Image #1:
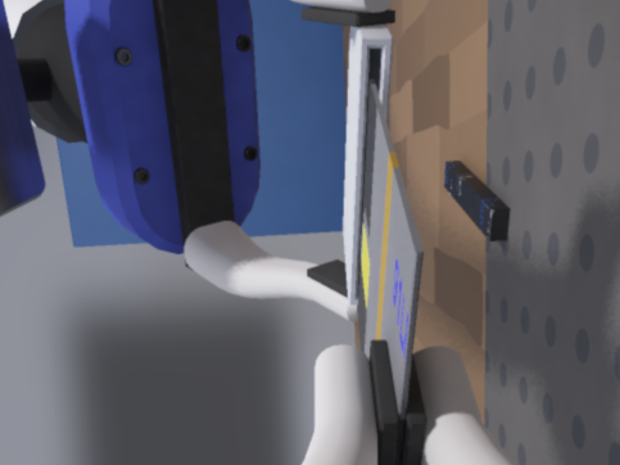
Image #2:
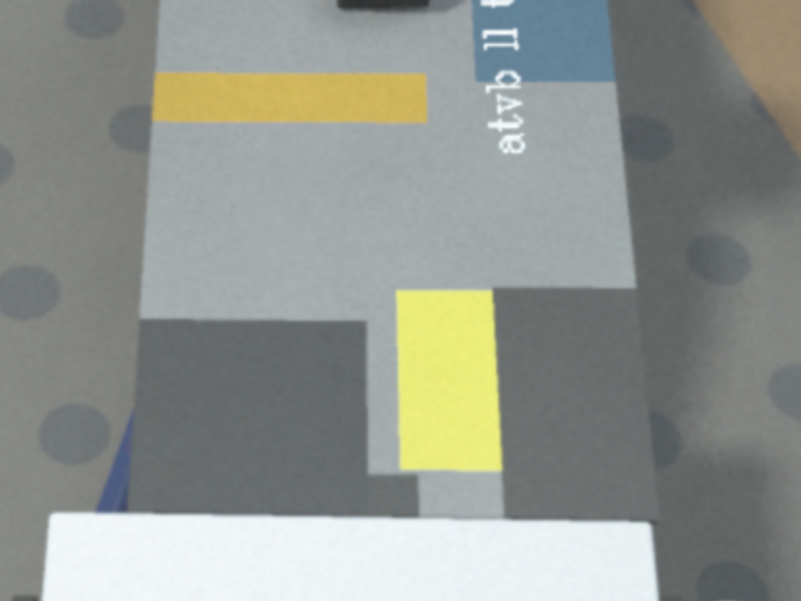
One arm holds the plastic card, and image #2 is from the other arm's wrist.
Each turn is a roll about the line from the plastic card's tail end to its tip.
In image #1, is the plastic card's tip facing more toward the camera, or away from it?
away
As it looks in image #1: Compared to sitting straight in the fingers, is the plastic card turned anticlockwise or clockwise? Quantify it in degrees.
0.0°
